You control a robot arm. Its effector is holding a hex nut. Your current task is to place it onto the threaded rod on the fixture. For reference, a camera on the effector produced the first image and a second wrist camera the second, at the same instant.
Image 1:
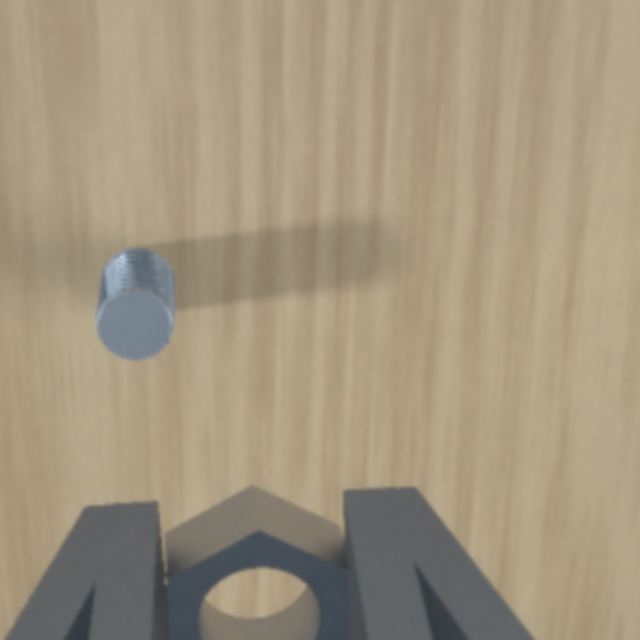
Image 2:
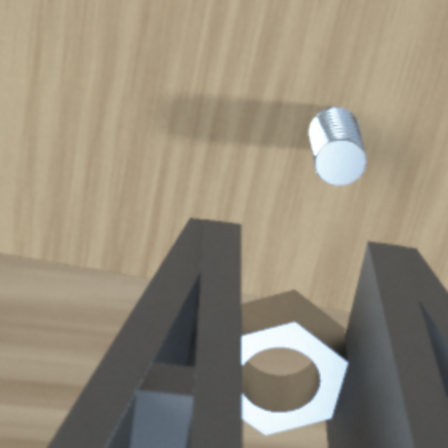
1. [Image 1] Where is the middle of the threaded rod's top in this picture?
[134, 326]
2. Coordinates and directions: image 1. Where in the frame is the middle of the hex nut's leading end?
[252, 569]
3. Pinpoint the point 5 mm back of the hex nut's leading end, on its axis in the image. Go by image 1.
[259, 619]
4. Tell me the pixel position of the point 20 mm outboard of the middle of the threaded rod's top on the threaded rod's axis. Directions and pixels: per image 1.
[124, 449]
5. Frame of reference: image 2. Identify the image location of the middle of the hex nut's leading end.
[280, 343]
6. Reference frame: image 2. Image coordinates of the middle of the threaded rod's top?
[340, 163]
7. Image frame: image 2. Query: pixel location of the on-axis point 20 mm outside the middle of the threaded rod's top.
[356, 254]
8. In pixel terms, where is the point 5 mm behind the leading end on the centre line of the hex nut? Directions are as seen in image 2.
[279, 379]
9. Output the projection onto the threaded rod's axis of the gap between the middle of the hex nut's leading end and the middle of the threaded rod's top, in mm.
36.0
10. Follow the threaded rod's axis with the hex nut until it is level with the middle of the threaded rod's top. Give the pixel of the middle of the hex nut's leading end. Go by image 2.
[270, 155]
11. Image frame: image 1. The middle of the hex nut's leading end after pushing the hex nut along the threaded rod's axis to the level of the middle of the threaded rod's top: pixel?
[238, 316]
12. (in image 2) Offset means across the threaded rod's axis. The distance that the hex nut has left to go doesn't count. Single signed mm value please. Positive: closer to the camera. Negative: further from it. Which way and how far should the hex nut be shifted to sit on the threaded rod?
-1.9
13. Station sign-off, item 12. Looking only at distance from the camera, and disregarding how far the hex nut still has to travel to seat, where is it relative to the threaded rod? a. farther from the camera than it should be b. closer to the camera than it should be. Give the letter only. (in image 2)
b
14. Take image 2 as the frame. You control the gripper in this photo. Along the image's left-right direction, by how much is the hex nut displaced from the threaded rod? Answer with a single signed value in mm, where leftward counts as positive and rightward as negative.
+7.6 mm
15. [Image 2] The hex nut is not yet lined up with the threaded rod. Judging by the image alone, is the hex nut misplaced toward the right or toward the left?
Toward the left
